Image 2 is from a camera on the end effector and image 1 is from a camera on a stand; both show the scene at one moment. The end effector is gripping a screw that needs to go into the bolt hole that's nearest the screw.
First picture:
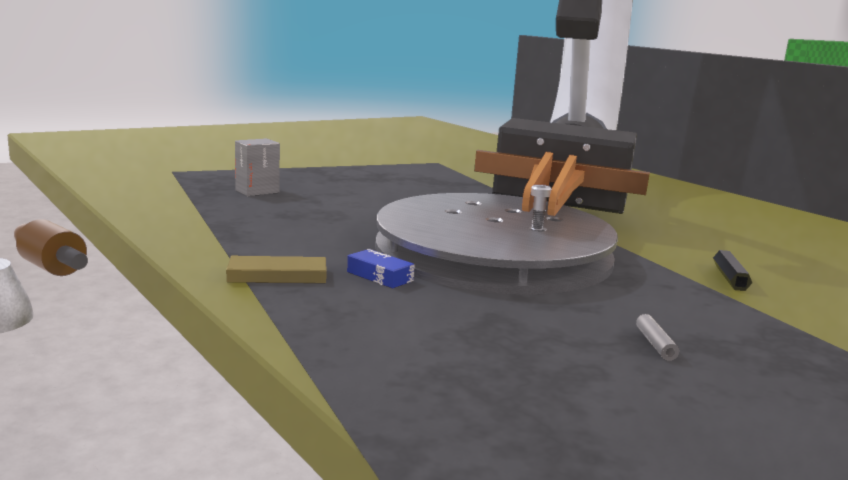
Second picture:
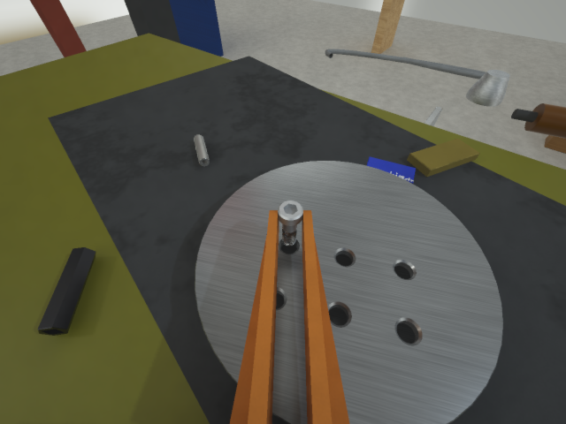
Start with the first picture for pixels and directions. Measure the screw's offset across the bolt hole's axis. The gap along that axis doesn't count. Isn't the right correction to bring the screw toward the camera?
No
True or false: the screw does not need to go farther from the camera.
False
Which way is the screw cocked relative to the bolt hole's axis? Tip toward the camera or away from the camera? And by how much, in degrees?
toward, 1°
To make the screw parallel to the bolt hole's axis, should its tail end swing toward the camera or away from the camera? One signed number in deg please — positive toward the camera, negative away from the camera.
1
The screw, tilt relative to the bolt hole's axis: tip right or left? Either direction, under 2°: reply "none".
none
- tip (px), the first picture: [537, 229]
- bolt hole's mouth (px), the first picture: [537, 228]
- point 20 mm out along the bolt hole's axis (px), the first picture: [541, 198]
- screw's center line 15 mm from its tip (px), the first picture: [539, 206]
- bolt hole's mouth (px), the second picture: [289, 245]
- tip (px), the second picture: [288, 240]
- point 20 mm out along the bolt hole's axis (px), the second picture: [289, 223]
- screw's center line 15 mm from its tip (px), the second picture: [289, 224]
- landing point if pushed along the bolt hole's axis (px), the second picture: [288, 240]
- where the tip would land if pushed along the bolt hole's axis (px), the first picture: [537, 230]
